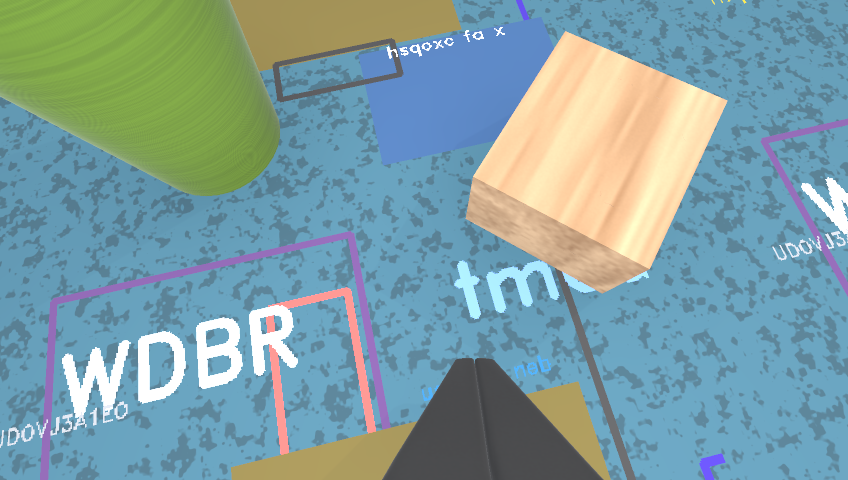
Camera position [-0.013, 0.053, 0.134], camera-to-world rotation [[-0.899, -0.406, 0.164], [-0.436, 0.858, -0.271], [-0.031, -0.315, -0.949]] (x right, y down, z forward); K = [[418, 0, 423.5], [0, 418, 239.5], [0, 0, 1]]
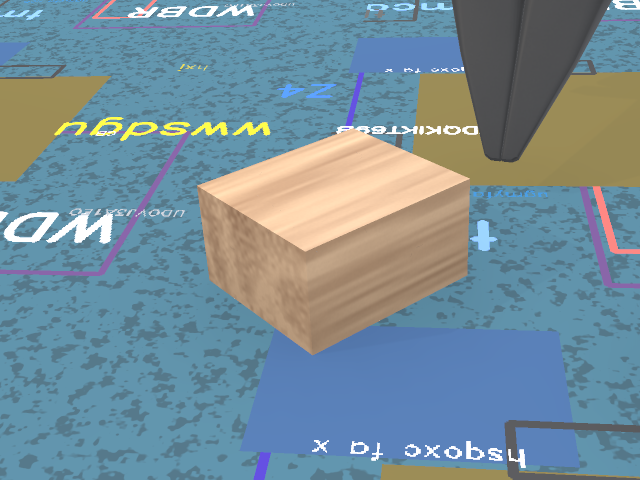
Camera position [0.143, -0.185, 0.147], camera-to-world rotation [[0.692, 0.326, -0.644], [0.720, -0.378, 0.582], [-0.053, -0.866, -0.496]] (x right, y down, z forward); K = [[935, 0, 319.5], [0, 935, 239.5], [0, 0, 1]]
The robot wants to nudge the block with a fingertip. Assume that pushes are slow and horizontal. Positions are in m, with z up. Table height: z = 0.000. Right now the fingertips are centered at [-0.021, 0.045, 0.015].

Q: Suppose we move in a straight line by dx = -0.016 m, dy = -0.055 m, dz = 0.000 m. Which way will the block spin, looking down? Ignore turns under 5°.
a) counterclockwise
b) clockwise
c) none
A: a

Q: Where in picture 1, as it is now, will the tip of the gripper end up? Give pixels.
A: [596, 217]
